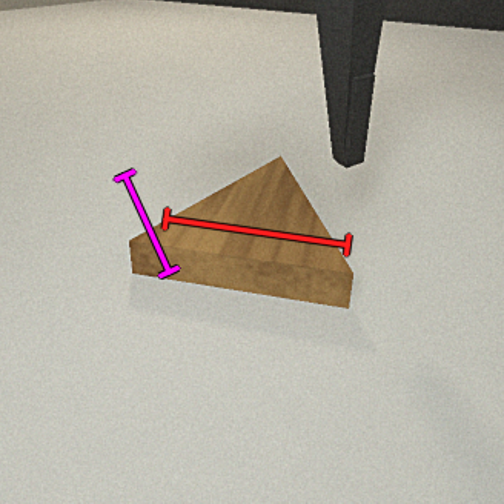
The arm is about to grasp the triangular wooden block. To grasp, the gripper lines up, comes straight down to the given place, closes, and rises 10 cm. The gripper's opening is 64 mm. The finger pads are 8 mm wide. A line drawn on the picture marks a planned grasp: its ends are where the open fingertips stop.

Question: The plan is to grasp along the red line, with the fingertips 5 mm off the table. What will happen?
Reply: It's held firmly, and lifts cleanly.
